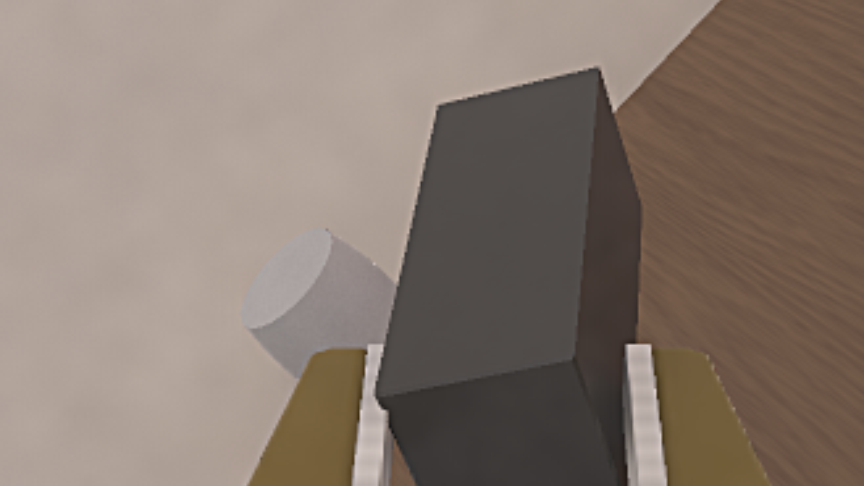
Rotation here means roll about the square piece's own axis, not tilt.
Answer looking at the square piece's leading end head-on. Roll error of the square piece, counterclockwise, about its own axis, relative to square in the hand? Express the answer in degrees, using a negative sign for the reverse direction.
-17.4
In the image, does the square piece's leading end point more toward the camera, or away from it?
Away
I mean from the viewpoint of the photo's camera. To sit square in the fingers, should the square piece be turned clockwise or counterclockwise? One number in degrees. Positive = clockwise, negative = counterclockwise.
17.4
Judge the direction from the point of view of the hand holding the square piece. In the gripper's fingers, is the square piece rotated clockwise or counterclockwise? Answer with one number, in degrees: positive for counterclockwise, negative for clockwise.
17.4
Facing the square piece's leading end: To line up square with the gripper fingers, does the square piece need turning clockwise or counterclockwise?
Counterclockwise
